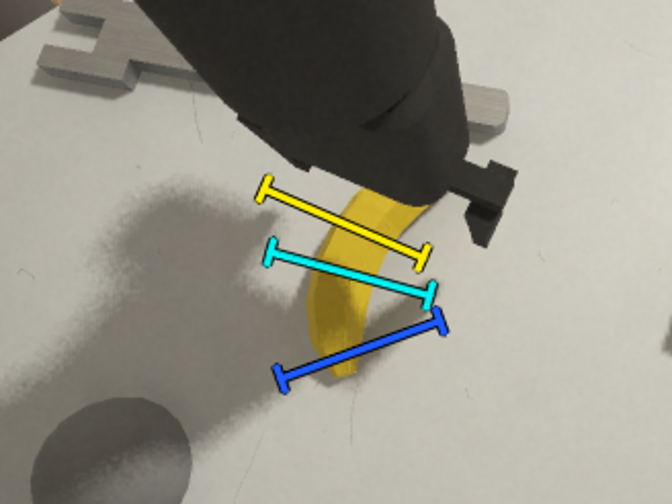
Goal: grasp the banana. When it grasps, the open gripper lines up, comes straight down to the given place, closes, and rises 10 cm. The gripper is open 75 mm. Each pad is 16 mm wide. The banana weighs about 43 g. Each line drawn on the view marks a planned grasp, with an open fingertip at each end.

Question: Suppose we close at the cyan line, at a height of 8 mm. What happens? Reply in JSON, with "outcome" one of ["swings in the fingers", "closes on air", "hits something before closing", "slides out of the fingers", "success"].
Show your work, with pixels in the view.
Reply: Open fingertips: (270, 252) and (429, 295)
Way in: clear.
The fingers overlap it by 16 mm from their tips.
Width at the pads: 28 mm
Once gripped, the pads press on it head-on.
Weight: about 43 g
Center of mass: (368, 246), 15 mm horizontally from the middle of where it's gripped
The pads can hold that.
Answer: {"outcome": "success"}
